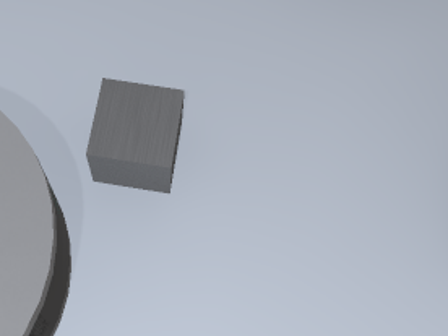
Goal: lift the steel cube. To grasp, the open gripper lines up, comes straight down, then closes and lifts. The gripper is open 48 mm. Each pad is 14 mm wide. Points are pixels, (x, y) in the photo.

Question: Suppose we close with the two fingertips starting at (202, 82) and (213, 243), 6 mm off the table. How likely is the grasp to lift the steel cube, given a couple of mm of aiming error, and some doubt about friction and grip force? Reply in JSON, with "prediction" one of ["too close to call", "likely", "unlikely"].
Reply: {"prediction": "unlikely"}
